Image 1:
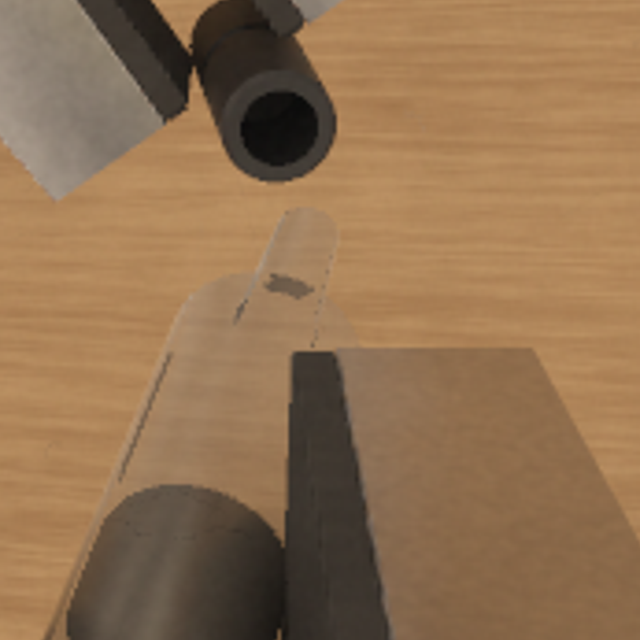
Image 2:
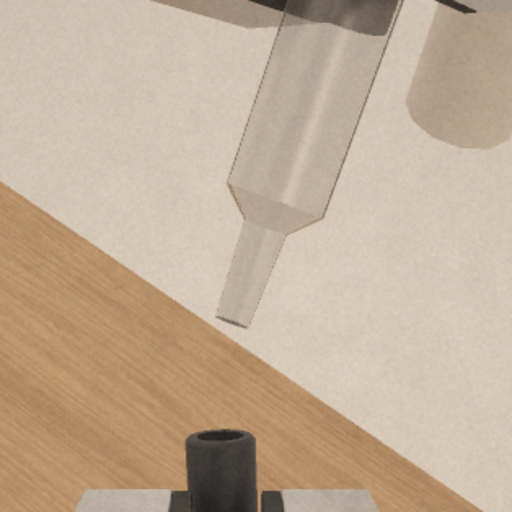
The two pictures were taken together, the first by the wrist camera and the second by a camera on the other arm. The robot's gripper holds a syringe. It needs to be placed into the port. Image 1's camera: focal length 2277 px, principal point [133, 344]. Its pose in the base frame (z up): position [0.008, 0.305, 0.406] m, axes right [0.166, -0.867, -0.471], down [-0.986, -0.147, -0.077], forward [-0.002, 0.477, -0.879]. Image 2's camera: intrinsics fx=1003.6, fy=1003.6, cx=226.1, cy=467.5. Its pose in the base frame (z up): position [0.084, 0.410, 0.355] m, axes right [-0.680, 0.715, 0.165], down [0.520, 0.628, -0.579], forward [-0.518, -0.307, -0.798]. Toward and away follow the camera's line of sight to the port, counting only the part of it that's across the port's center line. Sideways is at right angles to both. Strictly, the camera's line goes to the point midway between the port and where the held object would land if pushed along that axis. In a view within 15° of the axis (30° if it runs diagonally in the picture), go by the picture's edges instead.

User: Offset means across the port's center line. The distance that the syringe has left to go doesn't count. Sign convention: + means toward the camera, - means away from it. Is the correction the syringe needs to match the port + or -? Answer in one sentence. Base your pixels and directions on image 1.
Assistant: The correction is +.
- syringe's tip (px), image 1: [307, 234]
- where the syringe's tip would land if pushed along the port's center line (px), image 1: [281, 175]
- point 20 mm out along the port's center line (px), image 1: [323, 223]
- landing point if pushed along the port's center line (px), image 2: [235, 430]
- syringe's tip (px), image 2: [231, 322]
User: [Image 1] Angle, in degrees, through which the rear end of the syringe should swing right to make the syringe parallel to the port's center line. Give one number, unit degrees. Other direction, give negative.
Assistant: 21.3
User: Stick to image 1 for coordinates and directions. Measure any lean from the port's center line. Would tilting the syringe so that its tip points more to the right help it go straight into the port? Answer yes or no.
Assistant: no
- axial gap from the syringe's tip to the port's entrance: 12 mm
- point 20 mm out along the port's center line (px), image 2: [213, 254]
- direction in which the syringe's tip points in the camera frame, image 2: [-0.33, 0.91, 0.24]
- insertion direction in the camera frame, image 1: [-0.07, -0.37, 0.93]
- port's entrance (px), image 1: [279, 128]
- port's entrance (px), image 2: [220, 435]
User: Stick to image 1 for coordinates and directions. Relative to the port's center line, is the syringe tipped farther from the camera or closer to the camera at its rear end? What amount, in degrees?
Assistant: farther, 3.8°
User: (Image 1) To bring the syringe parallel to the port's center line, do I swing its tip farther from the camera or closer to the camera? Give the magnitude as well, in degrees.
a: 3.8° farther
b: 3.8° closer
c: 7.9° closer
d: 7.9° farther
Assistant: a
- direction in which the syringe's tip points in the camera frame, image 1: [0.24, -0.54, 0.80]
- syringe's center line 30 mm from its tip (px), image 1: [207, 522]
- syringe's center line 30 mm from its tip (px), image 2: [327, 51]
